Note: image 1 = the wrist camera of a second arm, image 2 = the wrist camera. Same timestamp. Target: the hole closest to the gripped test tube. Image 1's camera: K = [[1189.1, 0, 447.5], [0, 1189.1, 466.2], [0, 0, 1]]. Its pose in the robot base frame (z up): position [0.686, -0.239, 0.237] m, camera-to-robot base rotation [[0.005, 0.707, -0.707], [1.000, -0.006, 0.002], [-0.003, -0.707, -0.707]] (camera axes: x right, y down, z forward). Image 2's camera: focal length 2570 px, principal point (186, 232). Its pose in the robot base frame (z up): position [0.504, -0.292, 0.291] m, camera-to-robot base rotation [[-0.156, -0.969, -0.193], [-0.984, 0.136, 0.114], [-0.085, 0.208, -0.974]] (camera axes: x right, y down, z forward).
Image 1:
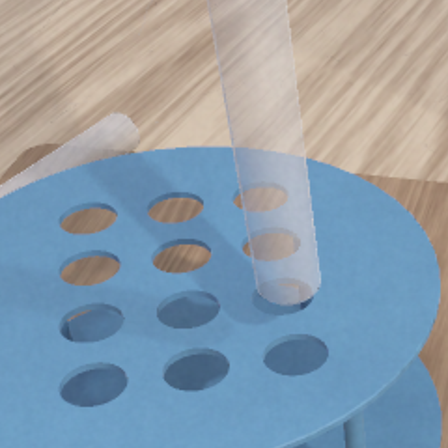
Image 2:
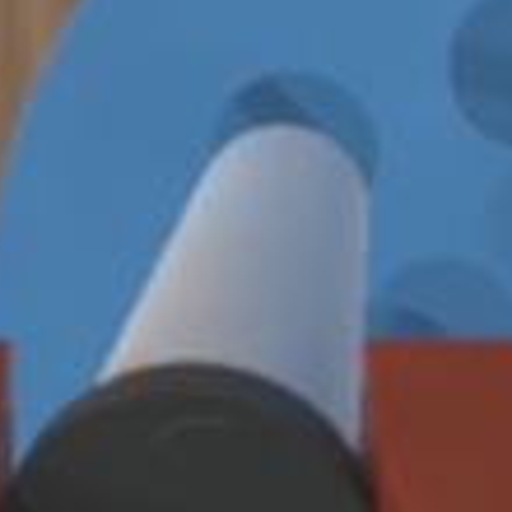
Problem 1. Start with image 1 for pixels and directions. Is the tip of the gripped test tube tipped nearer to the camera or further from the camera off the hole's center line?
Further
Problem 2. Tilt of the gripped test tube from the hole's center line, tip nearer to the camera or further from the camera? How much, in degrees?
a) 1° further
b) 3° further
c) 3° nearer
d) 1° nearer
b
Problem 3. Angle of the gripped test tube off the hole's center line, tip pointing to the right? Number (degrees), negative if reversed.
1
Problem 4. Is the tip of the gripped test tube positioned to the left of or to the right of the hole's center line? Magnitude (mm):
0 mm
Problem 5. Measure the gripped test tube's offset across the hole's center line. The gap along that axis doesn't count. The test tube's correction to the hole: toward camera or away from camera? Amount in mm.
Toward camera, 1 mm.
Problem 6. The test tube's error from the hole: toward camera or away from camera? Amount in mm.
Away from camera, 1 mm.
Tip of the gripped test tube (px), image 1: (289, 286)
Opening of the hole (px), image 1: (295, 354)
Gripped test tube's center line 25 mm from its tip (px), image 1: (275, 196)
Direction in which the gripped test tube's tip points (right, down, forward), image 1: [0.02, 0.67, 0.74]
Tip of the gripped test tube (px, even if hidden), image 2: (283, 209)
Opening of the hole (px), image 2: (293, 155)
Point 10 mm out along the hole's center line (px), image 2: (288, 175)
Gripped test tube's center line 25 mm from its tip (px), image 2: (270, 257)
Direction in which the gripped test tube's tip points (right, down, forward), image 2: [0.08, -0.16, 0.98]
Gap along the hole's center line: 19 mm
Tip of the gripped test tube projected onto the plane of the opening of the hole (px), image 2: (293, 168)
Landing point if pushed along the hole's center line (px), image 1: (297, 351)
